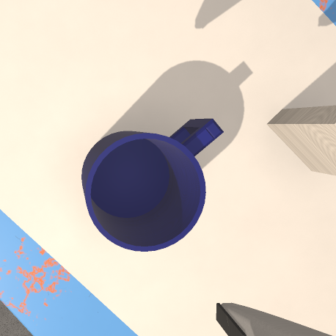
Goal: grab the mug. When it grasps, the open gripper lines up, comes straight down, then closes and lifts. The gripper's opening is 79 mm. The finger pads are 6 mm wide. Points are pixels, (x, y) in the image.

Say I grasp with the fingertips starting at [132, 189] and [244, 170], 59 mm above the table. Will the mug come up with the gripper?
Yes
